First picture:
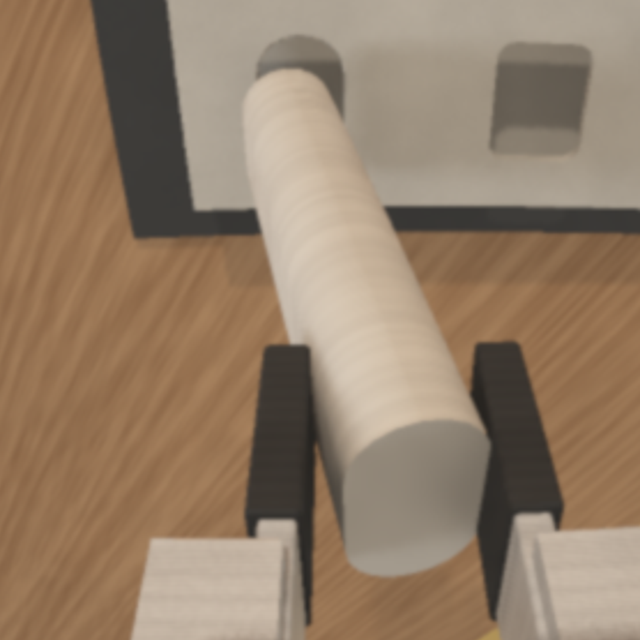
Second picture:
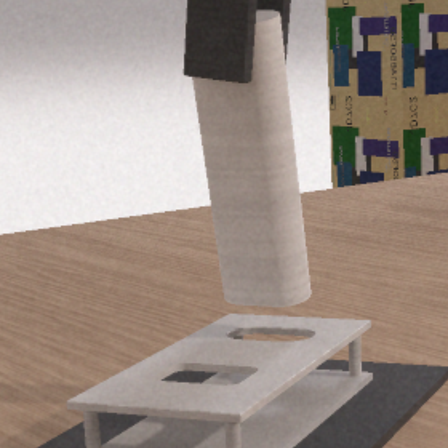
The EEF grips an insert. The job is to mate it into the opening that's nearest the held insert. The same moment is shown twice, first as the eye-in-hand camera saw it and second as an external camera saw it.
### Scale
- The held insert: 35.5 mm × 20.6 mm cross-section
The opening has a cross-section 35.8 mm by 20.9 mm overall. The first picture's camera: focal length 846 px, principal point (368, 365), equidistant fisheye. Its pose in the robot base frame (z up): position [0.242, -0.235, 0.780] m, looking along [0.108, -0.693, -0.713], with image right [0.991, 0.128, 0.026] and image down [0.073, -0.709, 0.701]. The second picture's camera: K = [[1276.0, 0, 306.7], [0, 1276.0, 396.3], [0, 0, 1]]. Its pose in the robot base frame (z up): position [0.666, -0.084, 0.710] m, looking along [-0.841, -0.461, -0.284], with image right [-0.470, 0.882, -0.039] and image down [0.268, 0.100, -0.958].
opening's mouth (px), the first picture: (301, 103)
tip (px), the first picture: (288, 137)
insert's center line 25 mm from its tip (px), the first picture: (307, 193)
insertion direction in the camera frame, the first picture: [-0.03, -0.70, 0.71]
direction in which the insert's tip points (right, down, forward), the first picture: [-0.24, -0.67, 0.70]
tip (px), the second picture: (267, 295)
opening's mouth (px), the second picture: (270, 333)
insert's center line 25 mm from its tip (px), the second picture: (259, 235)
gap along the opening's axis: 15.0 mm
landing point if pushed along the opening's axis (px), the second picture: (269, 332)
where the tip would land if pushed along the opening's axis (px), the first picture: (291, 108)
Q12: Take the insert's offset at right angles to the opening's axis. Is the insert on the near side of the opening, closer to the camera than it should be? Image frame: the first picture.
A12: No
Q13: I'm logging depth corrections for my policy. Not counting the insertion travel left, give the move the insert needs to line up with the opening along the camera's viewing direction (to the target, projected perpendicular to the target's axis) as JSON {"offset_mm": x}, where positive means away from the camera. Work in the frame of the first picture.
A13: {"offset_mm": -1.9}
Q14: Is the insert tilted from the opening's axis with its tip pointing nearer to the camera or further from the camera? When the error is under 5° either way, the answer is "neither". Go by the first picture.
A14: neither
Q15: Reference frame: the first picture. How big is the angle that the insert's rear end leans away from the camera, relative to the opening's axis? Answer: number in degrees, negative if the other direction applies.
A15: -2.2
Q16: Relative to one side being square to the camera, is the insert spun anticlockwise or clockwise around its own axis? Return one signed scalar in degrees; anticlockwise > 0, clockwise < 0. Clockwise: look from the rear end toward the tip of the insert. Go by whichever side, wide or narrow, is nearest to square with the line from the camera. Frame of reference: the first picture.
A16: -13.8
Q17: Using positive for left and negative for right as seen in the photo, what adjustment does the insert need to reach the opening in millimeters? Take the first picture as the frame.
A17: -2.4 mm
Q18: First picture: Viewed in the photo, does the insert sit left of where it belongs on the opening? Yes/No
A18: Yes
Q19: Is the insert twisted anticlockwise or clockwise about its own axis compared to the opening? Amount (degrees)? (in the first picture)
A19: 0.0°
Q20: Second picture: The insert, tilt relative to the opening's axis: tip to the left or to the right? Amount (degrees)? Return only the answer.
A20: 4.2° right
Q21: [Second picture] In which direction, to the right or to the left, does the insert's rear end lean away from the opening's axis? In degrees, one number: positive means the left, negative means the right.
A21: 4.2
